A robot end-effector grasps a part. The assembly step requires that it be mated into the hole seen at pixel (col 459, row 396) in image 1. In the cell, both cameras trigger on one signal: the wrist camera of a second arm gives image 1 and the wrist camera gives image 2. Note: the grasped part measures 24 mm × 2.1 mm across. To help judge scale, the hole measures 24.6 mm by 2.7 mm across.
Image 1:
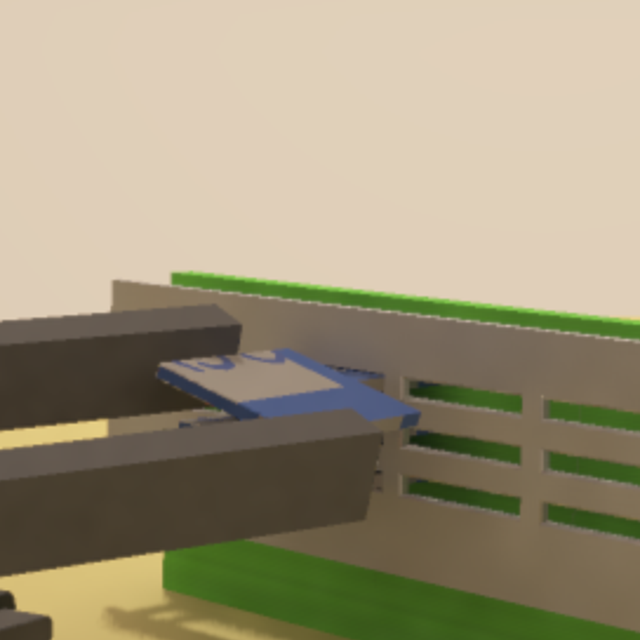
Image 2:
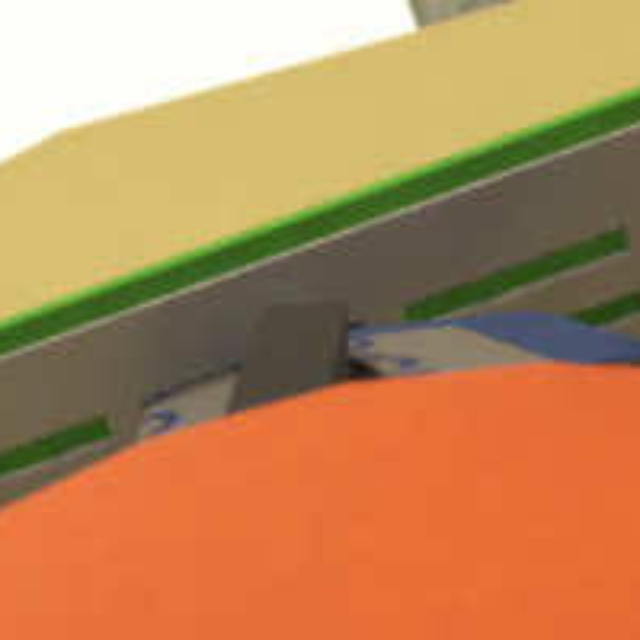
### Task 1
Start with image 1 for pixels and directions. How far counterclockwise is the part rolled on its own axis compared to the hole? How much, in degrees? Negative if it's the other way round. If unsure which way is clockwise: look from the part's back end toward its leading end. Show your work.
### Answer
Across its leading end, its midline runs from (350, 393) to (354, 379)
Matched to the hole, that would run from (352, 393) to (352, 378)
So it's rolled about 18° clockwise
Answer: -18

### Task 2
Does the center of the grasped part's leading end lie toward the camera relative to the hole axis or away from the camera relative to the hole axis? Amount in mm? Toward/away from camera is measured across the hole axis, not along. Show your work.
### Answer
Image 1: leading end at (352, 386), hole at (459, 396)
Image 2: leading end at (422, 331), hole at (516, 280)
Let g be the gap along the axis, d the offset away from image 1's camera, and s the offset downward in image 1
s ≈ -3.3 mm
In image 1 it looks 15.2 mm out along the axis: 0.73 g + 0.69 d = 15.2
In image 2 it looks -10.6 mm across the axis (right is positive): -1.0 d + 0.09 s = -10.6
Solving: g = 11.1 mm, d = 10.3 mm
Answer: 10.3 mm away

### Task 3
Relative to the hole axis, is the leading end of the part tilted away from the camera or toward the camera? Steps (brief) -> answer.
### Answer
Leading end at (352, 386)
30 mm back along its center line: (234, 403)
If it were straight, that would be at (185, 405)
The difference has a component of 41.1 px toward the camera
At about 4.6 px/mm, that's 41.1 / 4.6 = 8.9 mm
Its back end leans asin(8.9 / 30) = 17° that way, so its leading end points away from the camera
Answer: away
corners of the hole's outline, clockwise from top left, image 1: (402, 378), (520, 396), (519, 415), (401, 397)
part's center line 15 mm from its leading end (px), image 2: (475, 351)
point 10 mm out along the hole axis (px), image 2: (527, 304)
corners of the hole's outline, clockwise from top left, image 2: (401, 308), (623, 227), (630, 251), (410, 331)
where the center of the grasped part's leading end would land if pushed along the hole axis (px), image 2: (415, 303)
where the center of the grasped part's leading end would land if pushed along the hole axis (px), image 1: (409, 379)

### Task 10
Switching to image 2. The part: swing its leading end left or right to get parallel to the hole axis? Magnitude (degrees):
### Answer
17° right

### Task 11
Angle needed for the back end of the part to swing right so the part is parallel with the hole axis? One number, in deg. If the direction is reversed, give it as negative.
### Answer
-17
